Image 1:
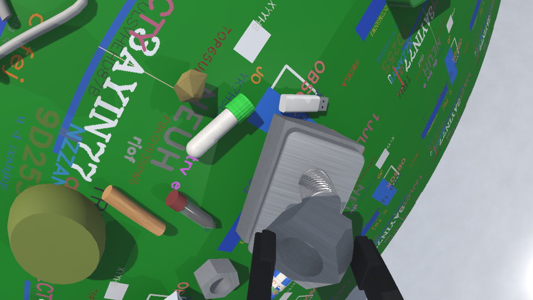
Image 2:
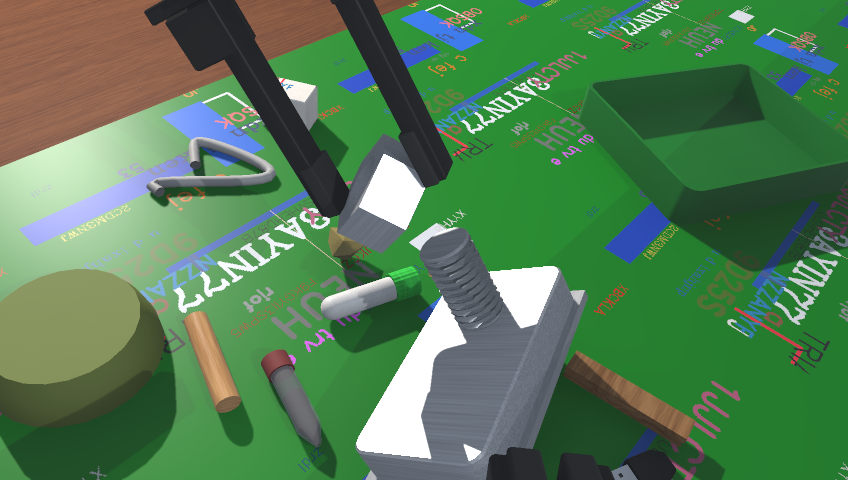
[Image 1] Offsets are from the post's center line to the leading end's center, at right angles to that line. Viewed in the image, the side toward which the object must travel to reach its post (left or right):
Right

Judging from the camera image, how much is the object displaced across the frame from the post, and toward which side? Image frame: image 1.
6 mm toward the left

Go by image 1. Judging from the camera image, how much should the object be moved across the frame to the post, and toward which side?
6 mm toward the right

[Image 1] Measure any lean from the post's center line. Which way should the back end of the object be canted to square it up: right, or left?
It should be canted right.

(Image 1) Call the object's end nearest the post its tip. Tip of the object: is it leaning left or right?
Right.

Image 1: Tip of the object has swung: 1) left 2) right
2
